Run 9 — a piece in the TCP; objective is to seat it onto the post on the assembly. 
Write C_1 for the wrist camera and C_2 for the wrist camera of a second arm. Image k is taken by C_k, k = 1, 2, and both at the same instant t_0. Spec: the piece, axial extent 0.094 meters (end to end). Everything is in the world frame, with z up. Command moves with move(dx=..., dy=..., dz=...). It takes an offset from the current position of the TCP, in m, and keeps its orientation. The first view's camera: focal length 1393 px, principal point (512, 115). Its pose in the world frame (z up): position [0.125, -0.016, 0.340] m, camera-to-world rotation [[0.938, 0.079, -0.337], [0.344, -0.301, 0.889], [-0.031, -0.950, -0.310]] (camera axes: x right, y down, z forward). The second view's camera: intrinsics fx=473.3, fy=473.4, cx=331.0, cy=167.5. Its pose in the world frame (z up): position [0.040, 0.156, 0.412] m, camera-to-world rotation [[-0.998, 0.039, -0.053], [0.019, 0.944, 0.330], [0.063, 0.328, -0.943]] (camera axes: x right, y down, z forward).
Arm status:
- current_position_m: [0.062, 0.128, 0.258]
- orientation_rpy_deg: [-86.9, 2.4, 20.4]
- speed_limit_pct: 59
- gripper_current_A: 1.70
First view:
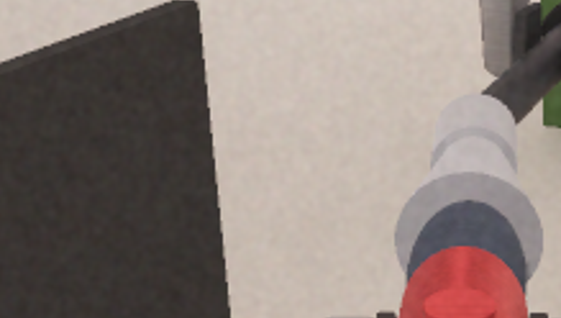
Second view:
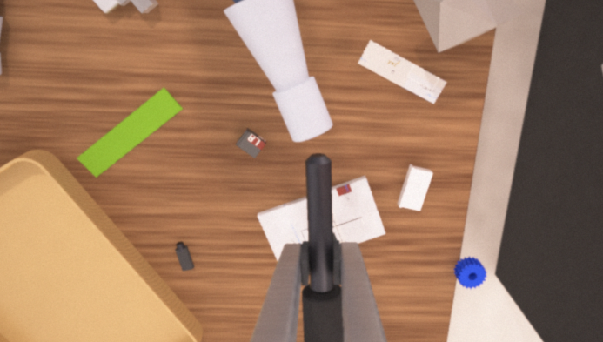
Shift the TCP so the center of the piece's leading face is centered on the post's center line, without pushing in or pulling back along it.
move(dx=-0.001, dy=0.000, dz=-0.001)

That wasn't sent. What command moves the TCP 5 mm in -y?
move(dx=0.000, dy=-0.005, dz=0.000)
